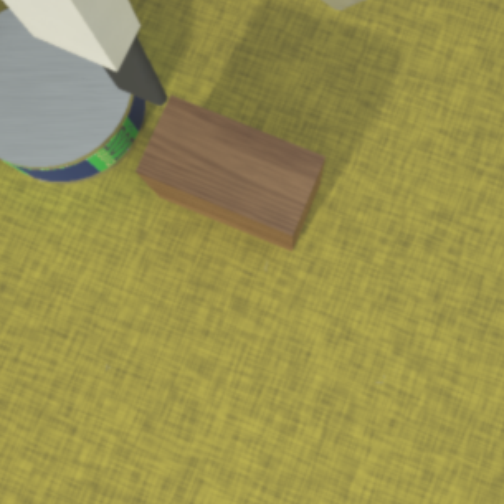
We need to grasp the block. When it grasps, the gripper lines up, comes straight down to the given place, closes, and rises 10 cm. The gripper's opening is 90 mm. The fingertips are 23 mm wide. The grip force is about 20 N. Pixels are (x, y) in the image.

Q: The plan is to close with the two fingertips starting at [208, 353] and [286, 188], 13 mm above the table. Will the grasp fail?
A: Yes.
